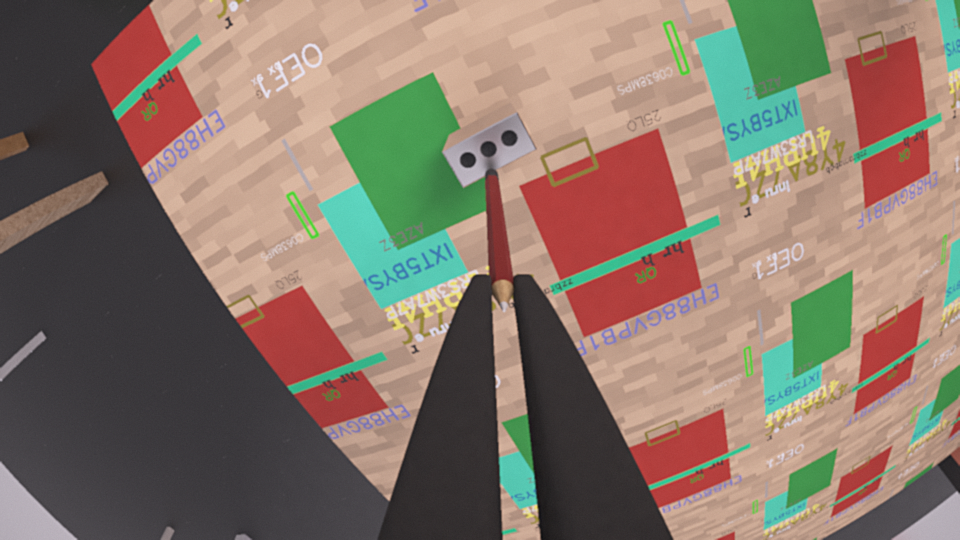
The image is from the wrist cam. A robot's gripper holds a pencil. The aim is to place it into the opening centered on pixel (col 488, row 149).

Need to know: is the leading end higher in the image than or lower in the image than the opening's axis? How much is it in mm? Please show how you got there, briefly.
Leading end at [491, 174], opening at [488, 149]
Gap along the axis ≈ 9.3 mm
Pushed straight in, it lands at [491, 170]
Its miss has a component of 21.5 px toward the bottom of the picture
Scale that way ≈ 1.77 px/mm
Offset = 21.5 / 1.77 = 12.1 mm
Final answer: lower, 12.1 mm

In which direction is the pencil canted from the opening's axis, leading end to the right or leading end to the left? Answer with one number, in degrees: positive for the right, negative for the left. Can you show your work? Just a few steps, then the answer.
Leading end at [491, 174]
50 mm back along its center line: [494, 202]
If it were straight, that would be at [494, 202]
The difference has a component of 0.0 px to the right
At about 2.32 px/mm, that's 0.0 / 2.32 = 0.0 mm
Its back end leans asin(0.0 / 50) = 0° that way
Final answer: 0

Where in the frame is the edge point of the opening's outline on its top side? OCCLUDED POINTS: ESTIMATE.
[488, 140]

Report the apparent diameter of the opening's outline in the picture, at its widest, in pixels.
17 px

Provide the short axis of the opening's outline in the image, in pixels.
16 px

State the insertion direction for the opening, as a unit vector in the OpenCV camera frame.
[0.00, -0.43, 0.90]

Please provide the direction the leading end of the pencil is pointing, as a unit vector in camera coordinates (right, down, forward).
[0.00, -0.43, 0.90]

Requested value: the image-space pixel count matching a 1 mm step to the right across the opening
1.8

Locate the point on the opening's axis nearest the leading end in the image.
[488, 152]

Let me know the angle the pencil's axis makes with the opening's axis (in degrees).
0°
